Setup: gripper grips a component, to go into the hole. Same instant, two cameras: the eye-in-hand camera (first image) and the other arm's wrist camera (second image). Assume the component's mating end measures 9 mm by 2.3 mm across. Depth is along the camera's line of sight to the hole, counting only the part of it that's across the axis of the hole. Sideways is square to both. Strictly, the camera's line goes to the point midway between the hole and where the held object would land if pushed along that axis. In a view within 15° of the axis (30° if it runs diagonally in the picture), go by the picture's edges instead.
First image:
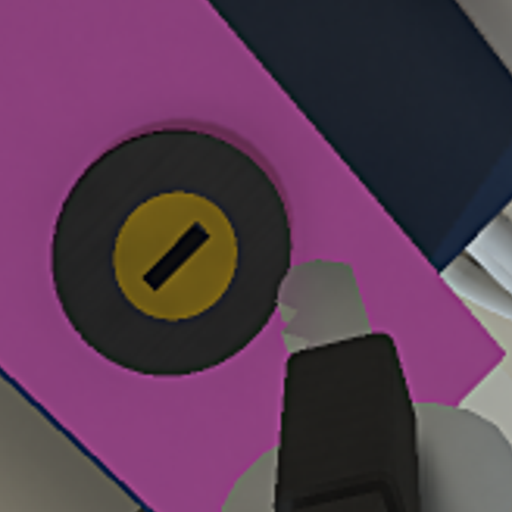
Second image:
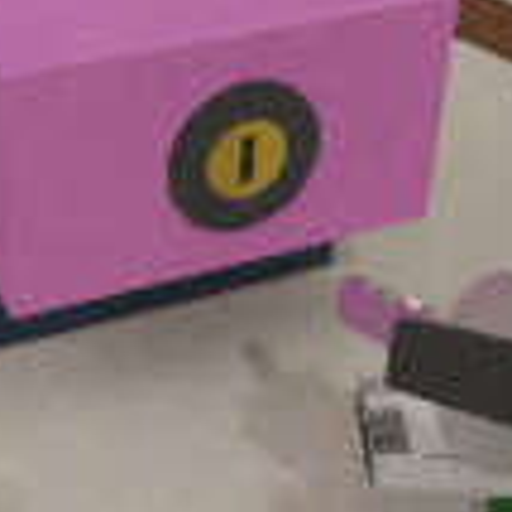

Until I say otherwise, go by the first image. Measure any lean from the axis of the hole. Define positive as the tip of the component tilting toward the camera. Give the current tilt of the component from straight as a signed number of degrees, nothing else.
-4
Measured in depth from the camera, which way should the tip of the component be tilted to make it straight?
Toward the camera
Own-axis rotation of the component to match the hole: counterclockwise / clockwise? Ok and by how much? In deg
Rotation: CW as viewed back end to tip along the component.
Counterclockwise, 22°
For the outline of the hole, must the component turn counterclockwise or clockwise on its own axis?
Counterclockwise
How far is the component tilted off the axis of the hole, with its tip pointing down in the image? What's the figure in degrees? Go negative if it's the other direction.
-20
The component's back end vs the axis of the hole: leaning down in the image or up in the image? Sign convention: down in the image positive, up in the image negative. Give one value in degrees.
20
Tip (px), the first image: (307, 272)
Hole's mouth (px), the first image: (176, 256)
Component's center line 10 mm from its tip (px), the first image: (320, 320)
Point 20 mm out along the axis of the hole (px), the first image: (235, 294)
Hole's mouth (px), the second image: (247, 159)
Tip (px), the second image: (343, 290)
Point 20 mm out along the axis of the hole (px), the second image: (304, 221)
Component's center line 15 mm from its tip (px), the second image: (393, 315)
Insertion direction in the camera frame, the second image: [-0.41, -0.50, 0.77]
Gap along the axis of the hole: 32 mm
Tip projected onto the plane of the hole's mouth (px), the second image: (250, 186)
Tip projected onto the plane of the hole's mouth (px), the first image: (204, 215)
